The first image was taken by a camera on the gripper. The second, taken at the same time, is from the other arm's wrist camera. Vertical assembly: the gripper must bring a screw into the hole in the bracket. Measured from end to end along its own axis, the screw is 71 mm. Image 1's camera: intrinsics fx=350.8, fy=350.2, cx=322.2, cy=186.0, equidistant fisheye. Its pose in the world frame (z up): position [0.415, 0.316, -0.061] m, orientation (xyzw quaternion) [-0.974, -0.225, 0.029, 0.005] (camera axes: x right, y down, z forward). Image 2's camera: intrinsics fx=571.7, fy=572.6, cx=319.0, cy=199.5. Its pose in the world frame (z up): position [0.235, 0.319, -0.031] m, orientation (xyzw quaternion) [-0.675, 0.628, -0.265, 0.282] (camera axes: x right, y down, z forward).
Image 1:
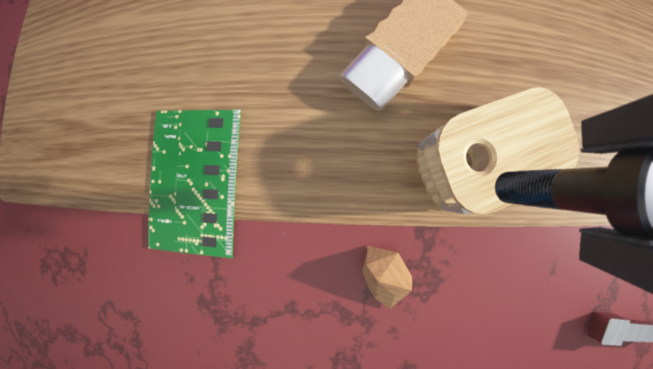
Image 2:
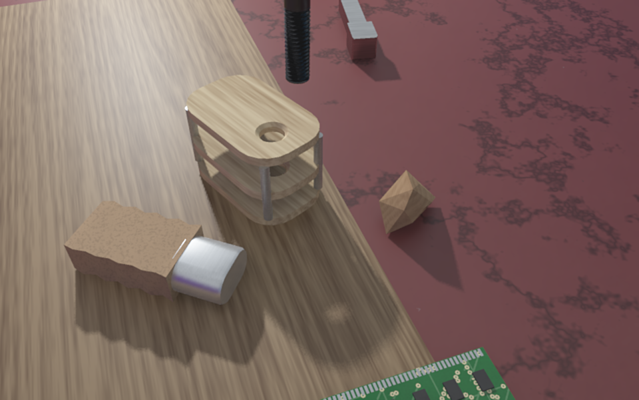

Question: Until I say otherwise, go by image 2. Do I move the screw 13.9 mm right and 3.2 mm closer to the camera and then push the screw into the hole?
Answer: No. That move goes the wrong way. Tilt the screw's tail end 3.3 degrees closer to the camera, pivoting on its leading end. Shift the screw 13.9 mm left and 3.2 mm closer to the camera. Then slide it straight in.
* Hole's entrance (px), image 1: [480, 156]
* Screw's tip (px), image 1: [507, 187]
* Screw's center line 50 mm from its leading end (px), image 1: [600, 190]
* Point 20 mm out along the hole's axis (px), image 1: [499, 151]
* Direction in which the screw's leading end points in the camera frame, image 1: [0.01, -0.01, 1.00]
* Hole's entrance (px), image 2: [271, 131]
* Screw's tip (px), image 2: [297, 78]
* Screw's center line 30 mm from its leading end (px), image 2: [297, 17]
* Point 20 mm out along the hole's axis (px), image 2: [269, 98]
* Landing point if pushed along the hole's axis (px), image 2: [298, 126]
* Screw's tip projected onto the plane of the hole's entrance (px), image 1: [478, 188]
